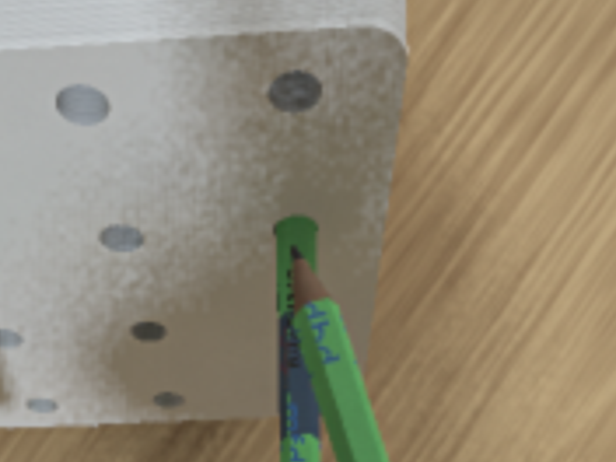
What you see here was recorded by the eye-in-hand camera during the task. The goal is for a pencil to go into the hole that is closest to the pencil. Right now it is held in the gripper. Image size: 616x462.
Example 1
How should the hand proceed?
Swing the pencil's back end 16° to the left, pivoting on its leading end. Move the pencil 1 mm to the right and 1 mm nearer to the camera. Then guide it straight in.
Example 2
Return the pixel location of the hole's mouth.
(295, 92)
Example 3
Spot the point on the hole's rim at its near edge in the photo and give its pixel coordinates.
(294, 70)
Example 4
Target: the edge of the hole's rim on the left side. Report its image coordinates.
(268, 94)
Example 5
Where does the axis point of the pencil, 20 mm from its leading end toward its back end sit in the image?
(331, 364)
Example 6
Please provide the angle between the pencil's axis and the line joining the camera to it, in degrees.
59°
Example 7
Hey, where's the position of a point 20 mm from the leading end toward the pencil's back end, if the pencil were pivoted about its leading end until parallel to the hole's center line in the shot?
(295, 370)
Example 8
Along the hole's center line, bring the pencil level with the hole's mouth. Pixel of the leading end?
(290, 99)
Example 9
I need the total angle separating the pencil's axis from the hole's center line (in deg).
16°
